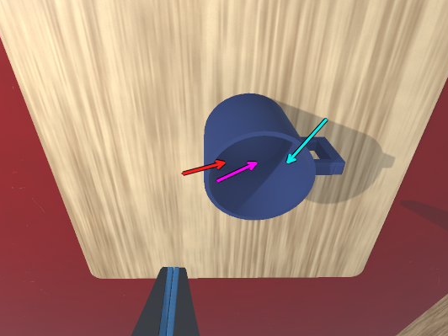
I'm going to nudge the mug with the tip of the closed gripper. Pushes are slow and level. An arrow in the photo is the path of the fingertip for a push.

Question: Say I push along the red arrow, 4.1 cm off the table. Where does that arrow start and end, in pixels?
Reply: From (183, 173) to (223, 162)

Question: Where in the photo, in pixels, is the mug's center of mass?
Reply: (256, 149)

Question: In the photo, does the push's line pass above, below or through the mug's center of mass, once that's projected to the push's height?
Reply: Through it

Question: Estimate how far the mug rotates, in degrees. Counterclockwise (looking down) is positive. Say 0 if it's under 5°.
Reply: 0
